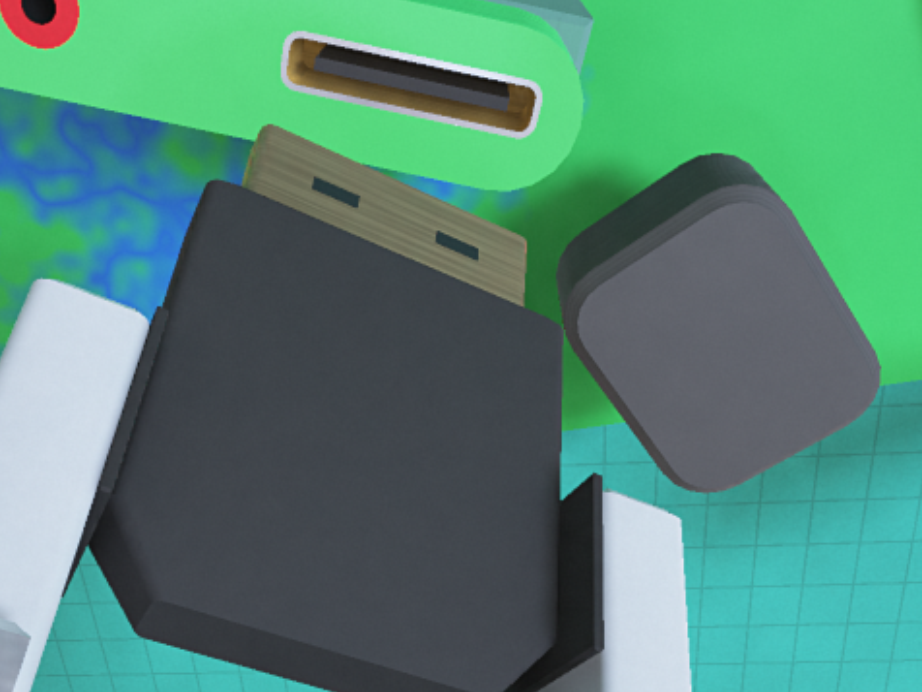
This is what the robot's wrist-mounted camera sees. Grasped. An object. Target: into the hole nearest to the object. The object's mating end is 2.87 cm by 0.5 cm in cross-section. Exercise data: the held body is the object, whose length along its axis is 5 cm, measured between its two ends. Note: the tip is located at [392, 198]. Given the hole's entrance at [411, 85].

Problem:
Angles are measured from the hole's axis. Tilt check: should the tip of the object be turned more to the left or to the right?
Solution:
left

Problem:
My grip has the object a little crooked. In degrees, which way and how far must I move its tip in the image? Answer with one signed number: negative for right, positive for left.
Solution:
2°

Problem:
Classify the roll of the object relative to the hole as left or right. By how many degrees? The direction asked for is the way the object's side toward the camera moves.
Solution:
Right, 17 degrees

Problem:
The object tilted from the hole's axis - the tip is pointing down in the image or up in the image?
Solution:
Up

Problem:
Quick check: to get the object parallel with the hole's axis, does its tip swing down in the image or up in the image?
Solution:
Down

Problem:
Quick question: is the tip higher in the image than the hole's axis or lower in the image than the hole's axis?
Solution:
Lower

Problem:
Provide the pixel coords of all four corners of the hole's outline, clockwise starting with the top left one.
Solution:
[291, 35], [538, 88], [527, 134], [285, 82]

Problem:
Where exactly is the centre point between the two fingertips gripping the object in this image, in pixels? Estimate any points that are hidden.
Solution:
[351, 451]

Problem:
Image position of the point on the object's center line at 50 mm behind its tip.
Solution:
[317, 664]

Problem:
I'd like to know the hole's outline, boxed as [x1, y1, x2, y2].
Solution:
[285, 35, 538, 134]

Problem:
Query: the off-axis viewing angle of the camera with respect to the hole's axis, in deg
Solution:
10 degrees

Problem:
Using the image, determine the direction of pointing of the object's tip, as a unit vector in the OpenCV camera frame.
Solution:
[0.10, -0.81, 0.58]

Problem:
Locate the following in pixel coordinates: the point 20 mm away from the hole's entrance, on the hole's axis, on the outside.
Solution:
[398, 120]

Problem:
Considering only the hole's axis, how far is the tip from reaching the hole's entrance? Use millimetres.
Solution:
Hard to tell from nearly end-on: probably 18 to 32 mm. A side view would settle it.

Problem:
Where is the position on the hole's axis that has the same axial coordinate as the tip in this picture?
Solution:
[394, 130]

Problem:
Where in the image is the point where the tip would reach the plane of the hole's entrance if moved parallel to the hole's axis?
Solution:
[409, 143]
